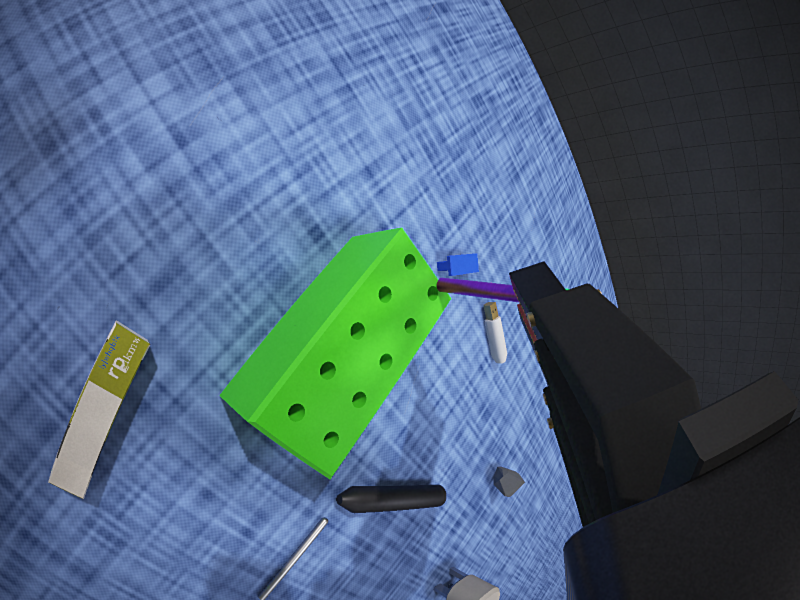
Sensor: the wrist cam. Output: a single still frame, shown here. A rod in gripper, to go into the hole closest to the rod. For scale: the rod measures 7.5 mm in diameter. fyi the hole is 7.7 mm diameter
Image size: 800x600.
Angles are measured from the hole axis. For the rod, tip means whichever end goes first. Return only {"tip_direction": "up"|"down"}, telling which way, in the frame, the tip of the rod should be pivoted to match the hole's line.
{"tip_direction": "down"}
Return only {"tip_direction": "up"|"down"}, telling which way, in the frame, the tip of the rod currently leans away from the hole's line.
{"tip_direction": "up"}
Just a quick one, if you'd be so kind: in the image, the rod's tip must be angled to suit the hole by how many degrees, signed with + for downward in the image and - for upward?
+6°
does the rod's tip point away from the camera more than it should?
no
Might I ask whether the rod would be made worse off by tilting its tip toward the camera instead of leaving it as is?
Yes
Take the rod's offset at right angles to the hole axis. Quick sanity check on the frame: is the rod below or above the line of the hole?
Above
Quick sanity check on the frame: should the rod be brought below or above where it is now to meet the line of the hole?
Below
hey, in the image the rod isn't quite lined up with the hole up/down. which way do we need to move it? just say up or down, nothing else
down
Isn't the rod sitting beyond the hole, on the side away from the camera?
Yes
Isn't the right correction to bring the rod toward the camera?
Yes
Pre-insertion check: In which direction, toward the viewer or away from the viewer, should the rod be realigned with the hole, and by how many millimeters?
Toward the viewer, 5.6 mm
